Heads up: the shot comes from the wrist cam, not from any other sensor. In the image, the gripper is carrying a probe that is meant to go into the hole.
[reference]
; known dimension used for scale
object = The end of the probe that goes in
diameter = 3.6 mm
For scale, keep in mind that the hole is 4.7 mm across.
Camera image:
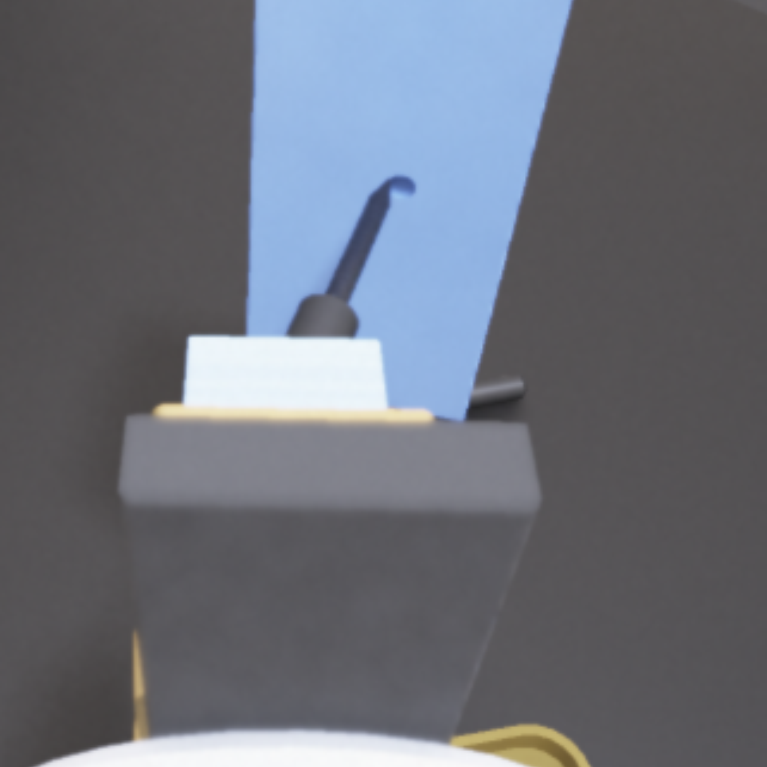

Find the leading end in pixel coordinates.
(389, 179)

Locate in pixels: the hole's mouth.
(401, 187)

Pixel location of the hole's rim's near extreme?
(403, 175)

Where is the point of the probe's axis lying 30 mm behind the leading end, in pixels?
(329, 315)

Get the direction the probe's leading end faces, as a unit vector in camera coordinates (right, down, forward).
[0.36, -0.66, 0.66]

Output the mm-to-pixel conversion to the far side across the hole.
4.8

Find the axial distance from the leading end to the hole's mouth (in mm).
2.4 mm

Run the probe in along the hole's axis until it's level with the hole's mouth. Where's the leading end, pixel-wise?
(391, 169)

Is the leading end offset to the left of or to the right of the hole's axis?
left

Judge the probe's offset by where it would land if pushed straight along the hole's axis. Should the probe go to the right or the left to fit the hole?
It should go to the right.

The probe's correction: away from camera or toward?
Away from the camera.

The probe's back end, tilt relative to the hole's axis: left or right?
left

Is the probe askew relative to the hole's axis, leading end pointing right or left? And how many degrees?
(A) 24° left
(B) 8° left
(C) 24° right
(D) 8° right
D

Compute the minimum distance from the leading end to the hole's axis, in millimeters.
3.7 mm
